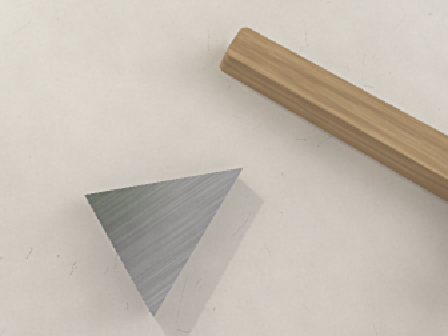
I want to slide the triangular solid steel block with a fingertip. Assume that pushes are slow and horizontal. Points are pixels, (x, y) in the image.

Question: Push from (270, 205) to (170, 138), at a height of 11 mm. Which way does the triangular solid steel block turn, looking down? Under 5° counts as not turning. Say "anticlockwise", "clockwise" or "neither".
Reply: anticlockwise
